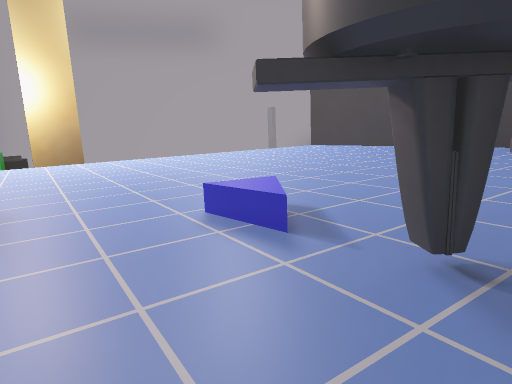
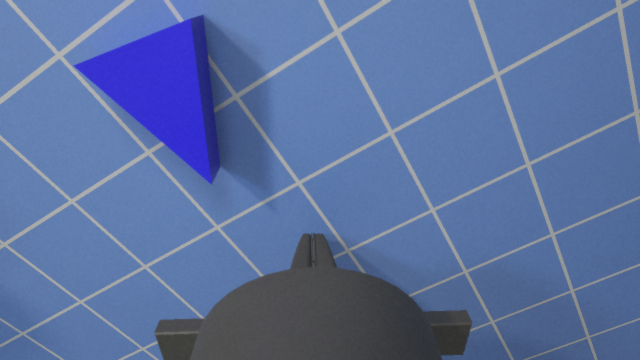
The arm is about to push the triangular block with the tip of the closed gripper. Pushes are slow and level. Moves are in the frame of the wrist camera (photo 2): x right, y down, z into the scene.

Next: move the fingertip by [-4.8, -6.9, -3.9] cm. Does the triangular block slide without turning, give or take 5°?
Yes
